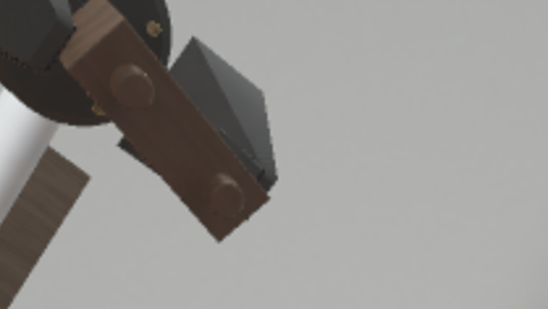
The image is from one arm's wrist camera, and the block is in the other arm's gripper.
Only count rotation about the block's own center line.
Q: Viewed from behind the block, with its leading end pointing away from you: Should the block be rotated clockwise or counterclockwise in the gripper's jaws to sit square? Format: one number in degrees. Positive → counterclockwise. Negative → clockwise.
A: -14
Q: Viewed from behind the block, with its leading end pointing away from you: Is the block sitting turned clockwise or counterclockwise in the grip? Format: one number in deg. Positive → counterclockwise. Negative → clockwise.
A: +14
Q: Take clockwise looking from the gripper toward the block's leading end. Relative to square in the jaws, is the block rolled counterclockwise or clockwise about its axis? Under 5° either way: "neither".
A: counterclockwise
